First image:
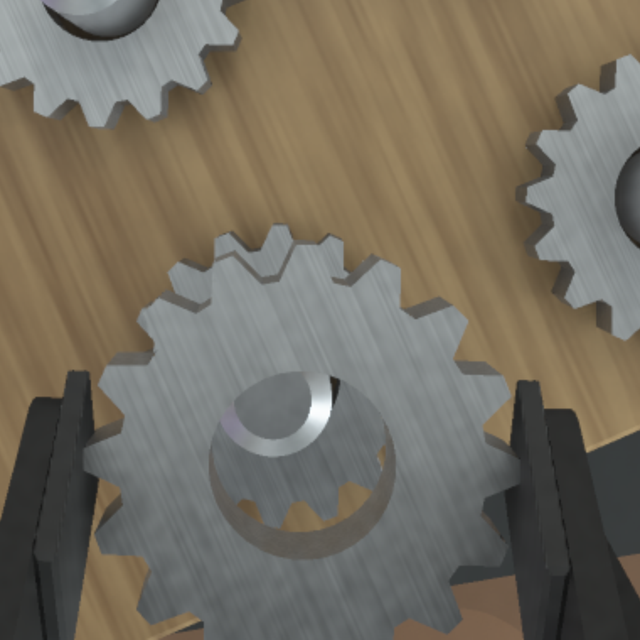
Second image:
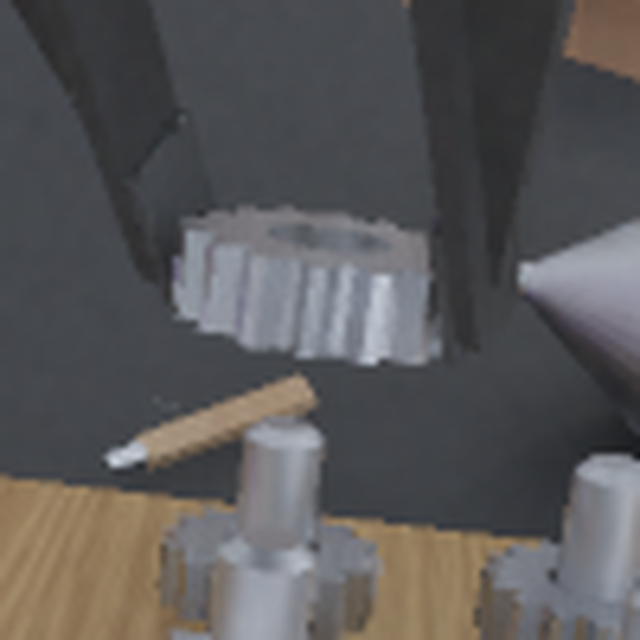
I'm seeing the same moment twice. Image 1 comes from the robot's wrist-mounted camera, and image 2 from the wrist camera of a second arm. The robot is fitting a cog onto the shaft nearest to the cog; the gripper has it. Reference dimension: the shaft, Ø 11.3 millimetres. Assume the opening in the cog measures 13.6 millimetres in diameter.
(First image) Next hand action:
Move the cog 2.6 mm left. Then push it straight on.
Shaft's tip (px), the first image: (272, 400)
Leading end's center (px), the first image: (299, 444)
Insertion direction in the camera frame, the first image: [0.05, 0.03, 1.00]
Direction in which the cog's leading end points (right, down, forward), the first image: [0.03, 0.03, 1.00]
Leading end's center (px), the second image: (317, 322)
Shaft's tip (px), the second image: (269, 538)
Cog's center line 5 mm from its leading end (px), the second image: (324, 277)
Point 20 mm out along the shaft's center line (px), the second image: (289, 369)
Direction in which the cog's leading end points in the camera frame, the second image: [-0.11, 0.92, 0.36]
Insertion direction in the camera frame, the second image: [-0.09, 0.93, 0.35]
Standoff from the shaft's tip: 25.8 mm
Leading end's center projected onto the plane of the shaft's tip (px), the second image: (290, 543)
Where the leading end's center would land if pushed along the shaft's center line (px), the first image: (299, 398)
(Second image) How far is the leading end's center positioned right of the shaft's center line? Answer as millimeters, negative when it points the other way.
+2.4
